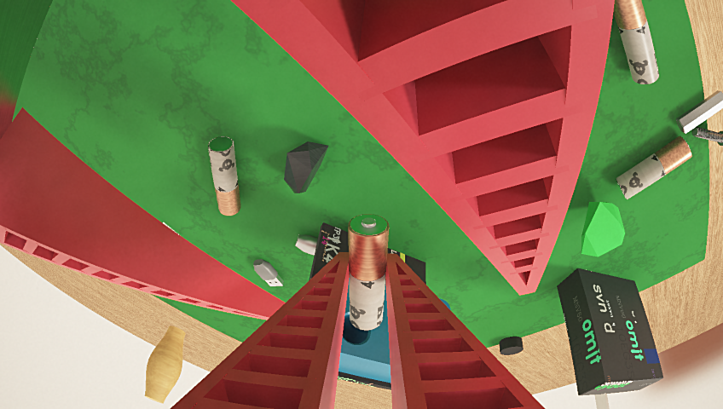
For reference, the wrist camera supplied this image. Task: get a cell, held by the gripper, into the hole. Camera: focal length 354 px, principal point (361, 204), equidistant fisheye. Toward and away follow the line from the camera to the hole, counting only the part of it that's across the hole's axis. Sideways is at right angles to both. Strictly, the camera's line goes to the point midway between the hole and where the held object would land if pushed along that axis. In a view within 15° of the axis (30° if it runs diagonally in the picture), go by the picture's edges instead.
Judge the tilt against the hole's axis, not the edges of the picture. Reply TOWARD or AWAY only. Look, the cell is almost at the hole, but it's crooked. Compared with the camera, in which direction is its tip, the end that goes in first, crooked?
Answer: AWAY
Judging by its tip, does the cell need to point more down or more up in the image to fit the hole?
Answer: up
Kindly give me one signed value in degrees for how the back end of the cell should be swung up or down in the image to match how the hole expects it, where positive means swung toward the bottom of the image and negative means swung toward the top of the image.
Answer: +30°
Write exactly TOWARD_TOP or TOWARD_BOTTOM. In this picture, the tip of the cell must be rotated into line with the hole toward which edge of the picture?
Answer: TOWARD_TOP
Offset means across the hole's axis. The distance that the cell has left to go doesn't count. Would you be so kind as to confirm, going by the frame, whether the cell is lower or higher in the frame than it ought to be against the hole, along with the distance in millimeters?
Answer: Higher, 0.7 mm
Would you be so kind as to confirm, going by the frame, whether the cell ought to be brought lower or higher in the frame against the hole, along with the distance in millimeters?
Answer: Lower, 0.7 mm
